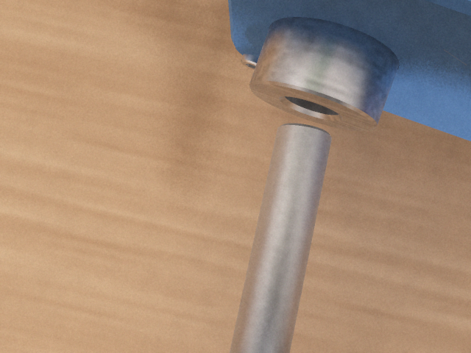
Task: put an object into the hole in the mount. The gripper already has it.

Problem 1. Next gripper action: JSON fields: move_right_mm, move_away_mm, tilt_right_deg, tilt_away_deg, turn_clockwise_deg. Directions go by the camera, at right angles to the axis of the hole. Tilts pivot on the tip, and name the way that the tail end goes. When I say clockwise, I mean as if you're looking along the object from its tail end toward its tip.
{"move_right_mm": -0.4, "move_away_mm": 1.8, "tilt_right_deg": -8, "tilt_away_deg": 7, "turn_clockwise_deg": 0}
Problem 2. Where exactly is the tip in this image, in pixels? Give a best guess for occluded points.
x=304, y=131
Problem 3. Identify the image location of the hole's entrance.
x=310, y=109
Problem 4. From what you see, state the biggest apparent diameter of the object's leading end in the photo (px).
49
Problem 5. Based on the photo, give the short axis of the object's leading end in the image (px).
13
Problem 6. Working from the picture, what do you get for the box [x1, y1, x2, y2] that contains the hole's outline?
[283, 98, 338, 119]
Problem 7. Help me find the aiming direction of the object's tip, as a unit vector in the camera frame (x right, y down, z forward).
[0.22, -0.97, 0.12]
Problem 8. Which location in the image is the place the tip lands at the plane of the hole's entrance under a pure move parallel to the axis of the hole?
x=313, y=107
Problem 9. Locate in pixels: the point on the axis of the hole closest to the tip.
x=302, y=131
